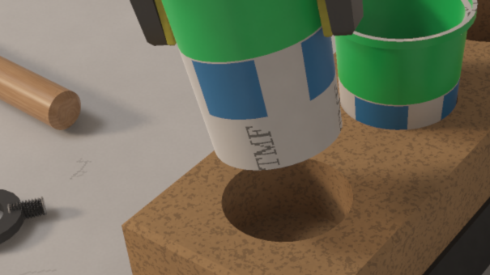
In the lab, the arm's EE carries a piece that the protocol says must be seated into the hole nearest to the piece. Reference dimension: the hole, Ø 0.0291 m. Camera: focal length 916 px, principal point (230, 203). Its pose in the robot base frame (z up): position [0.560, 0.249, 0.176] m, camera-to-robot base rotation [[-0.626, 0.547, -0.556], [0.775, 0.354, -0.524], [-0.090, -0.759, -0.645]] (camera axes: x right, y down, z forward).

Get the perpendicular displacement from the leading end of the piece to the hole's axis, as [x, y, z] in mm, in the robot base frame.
[-2.1, -0.4, 0.0]

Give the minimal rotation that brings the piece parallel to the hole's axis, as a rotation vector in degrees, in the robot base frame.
[-11, 0, 0]

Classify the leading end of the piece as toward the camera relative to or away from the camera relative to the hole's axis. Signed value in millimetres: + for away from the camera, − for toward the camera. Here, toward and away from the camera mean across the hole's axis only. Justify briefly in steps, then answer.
Tip at (277, 134), hole at (286, 197)
Gap along the axis ≈ 18.8 mm
Pushed straight in, it lands at (282, 203)
Its miss has a component of 5.7 px toward the camera
Scale that way ≈ 2.93 px/mm
Offset = 5.7 / 2.93 = 1.9 mm
So: -1.9

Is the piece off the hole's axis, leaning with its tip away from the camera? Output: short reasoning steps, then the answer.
Tip at (277, 134)
20 mm back along its center line: (256, 46)
If it were straight, that would be at (271, 50)
The difference has a component of 6.5 px away from the camera
At about 2.68 px/mm, that's 6.5 / 2.68 = 2.4 mm
Its top leans asin(2.4 / 20) = 7° that way, so its tip points toward the camera
So: no

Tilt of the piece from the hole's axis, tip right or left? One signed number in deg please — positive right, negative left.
8

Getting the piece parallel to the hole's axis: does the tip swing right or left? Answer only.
left
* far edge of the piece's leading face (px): (276, 104)
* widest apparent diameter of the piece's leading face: 130 px
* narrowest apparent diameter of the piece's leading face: 62 px
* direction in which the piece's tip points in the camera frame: [0.23, 0.81, 0.53]
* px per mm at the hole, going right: 4.5
